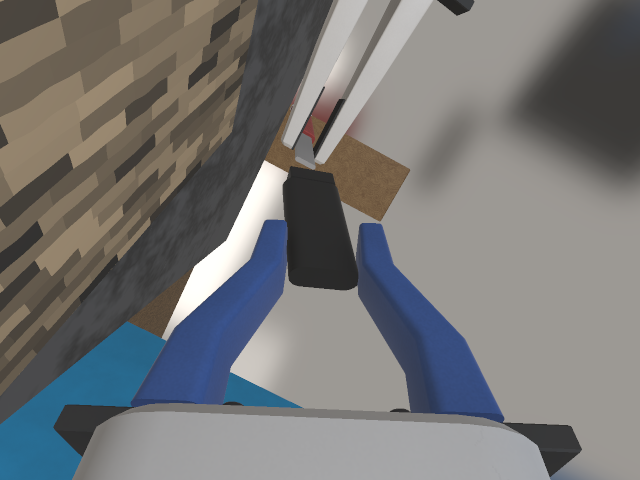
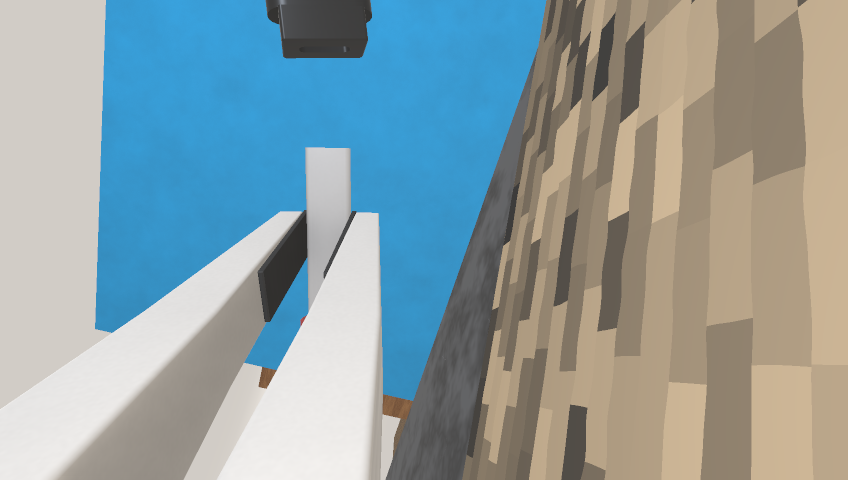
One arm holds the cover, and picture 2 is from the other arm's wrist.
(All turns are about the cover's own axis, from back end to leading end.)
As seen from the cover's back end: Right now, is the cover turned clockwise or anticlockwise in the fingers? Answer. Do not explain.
Clockwise
